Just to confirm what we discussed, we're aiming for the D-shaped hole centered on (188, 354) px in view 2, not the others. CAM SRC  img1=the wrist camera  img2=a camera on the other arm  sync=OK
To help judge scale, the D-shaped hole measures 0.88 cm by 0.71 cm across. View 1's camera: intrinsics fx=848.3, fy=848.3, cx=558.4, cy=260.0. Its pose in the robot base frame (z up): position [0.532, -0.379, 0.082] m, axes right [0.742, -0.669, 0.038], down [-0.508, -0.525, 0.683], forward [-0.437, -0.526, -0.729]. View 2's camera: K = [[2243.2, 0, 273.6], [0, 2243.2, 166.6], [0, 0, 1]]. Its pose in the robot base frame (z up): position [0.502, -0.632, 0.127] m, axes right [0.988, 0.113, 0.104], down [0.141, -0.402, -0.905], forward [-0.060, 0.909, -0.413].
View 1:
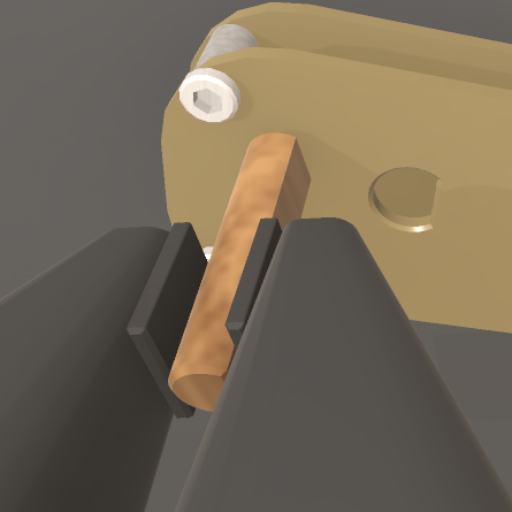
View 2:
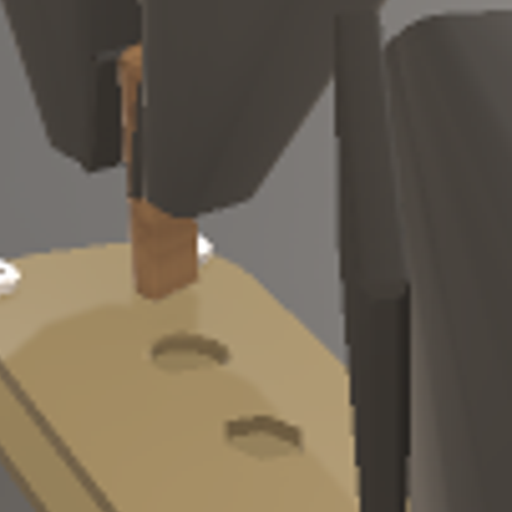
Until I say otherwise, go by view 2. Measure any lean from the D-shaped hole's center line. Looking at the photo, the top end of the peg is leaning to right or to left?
left

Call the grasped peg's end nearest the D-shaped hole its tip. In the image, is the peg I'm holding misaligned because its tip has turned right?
Yes

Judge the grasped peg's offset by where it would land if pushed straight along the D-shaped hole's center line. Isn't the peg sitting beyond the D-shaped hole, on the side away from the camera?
Yes

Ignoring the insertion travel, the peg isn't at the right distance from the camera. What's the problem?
It's too far from the camera.

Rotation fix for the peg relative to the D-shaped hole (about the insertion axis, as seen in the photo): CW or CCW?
CW

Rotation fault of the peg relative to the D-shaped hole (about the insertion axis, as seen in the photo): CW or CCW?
CCW

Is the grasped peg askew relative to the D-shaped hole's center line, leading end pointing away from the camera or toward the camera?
away

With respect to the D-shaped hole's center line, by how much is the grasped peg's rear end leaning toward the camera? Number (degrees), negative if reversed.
3

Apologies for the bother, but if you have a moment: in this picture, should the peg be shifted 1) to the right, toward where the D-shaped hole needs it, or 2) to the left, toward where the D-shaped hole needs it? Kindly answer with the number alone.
1

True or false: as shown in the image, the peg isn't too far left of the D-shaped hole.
False
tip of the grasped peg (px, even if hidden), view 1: (284, 155)
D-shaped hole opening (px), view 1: (410, 200)
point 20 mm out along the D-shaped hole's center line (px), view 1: (392, 328)
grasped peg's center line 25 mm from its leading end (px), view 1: (226, 348)
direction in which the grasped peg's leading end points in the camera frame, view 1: [0.01, -0.78, 0.63]
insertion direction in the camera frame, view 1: [-0.04, -0.68, 0.73]
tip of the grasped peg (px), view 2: (166, 287)
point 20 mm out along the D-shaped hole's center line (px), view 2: (204, 191)
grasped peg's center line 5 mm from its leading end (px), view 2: (164, 249)
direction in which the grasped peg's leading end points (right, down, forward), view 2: [0.03, 0.89, 0.46]
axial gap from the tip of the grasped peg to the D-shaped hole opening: 1 mm
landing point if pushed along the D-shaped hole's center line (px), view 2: (166, 291)
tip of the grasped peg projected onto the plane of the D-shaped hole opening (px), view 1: (286, 152)
